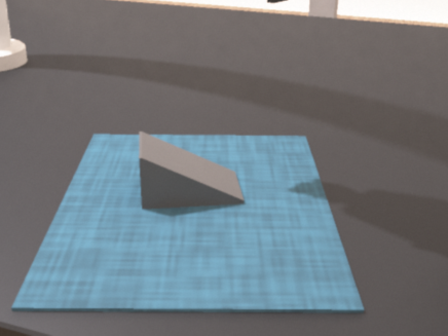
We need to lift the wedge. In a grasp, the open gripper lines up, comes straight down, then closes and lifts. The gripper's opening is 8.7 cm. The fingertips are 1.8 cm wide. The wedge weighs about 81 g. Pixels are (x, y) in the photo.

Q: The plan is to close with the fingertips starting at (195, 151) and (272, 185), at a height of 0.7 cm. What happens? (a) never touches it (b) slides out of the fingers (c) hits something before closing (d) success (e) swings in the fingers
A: b
